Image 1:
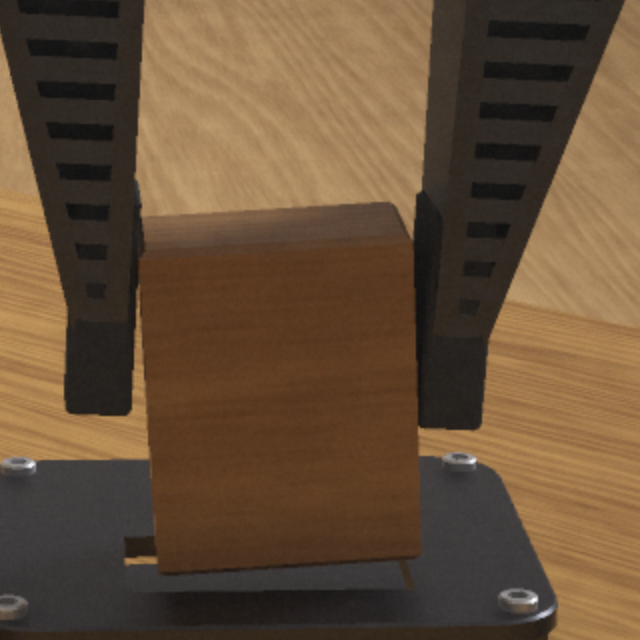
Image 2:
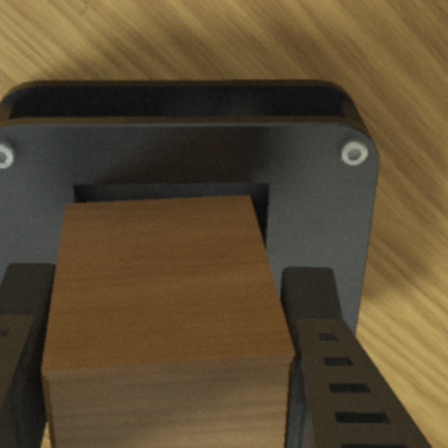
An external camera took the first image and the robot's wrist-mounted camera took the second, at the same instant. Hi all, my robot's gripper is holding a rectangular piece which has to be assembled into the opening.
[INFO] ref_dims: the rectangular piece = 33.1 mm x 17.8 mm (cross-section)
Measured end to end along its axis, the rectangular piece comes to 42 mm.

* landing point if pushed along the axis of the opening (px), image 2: (159, 230)
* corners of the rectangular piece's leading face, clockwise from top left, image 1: (161, 530), (398, 514), (413, 559), (165, 576)
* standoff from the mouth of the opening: 2 mm
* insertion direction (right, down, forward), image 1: [0.00, 0.95, 0.31]
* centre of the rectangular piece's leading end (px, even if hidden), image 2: (159, 237)
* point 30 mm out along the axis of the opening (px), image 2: (172, 346)
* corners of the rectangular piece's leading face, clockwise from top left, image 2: (71, 205), (243, 196), (241, 268), (77, 277)
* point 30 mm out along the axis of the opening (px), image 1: (268, 336)
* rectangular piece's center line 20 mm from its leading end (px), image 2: (164, 308)

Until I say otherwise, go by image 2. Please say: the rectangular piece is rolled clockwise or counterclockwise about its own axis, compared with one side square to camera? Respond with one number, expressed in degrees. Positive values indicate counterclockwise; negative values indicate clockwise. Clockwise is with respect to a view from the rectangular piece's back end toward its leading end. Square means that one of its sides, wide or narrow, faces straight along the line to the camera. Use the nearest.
-2
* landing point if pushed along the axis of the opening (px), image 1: (284, 561)

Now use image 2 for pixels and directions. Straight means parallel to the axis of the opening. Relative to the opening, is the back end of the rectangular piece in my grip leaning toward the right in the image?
Yes
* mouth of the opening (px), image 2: (172, 230)
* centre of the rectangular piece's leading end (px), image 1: (284, 544)

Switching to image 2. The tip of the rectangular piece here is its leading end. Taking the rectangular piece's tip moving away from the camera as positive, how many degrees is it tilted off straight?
2°
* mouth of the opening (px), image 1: (265, 562)

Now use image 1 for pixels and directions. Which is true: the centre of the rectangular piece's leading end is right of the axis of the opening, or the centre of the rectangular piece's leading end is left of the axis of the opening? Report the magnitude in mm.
2 mm right

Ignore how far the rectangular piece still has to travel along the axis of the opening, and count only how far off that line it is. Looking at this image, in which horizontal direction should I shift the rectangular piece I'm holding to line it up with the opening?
To the left.

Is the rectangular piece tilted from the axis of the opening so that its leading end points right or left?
right

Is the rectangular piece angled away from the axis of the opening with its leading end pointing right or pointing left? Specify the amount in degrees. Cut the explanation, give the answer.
3 degrees right

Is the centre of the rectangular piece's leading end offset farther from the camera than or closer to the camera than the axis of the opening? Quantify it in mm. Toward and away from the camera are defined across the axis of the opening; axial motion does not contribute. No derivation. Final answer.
0 mm

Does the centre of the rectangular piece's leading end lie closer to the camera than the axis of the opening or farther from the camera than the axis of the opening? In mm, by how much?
0 mm
